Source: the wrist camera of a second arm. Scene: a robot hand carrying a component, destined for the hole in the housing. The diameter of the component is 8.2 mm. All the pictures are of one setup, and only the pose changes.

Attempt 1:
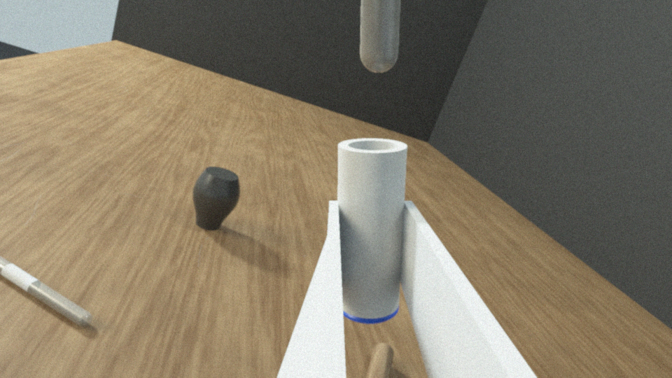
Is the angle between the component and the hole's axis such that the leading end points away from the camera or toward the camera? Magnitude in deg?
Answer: 0°

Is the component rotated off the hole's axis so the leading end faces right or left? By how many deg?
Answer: 0°
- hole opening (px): (372, 145)
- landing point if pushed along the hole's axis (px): (376, 145)
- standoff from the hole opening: 16 mm

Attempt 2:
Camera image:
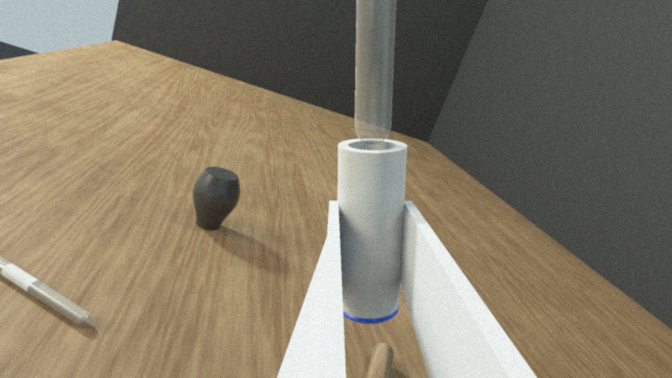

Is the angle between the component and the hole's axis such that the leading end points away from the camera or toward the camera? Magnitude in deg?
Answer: 0°

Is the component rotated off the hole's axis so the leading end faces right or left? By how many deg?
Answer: 0°
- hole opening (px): (372, 145)
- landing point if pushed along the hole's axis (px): (372, 145)
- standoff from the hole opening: 0 mm

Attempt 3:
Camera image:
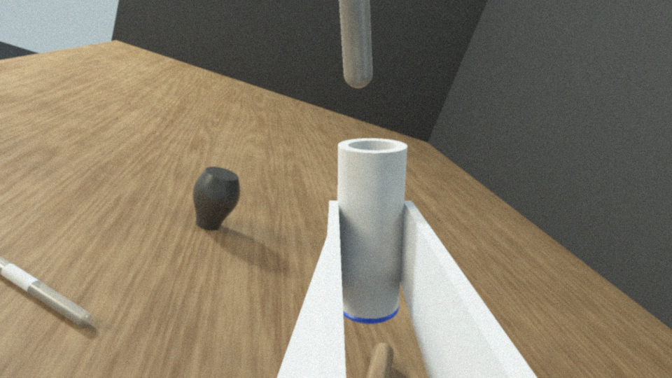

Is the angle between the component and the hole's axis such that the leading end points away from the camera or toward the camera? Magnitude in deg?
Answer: away, 4°

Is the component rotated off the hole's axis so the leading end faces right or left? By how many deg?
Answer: right, 4°
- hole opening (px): (372, 145)
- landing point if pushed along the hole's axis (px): (358, 123)
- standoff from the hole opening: 10 mm

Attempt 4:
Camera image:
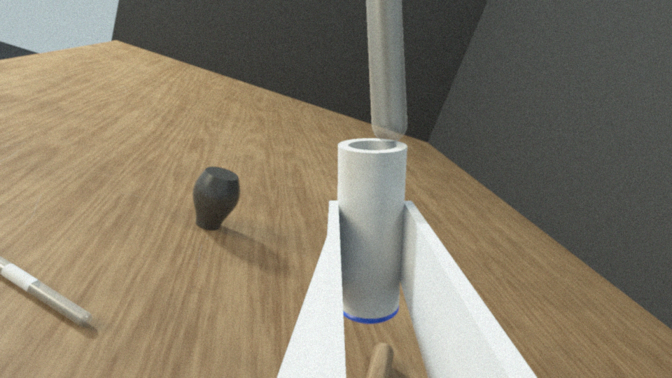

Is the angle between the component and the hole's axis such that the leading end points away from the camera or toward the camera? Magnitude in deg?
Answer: toward, 20°

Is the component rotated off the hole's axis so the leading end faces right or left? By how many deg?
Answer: right, 5°
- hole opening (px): (372, 145)
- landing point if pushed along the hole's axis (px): (390, 143)
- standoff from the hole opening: 0 mm
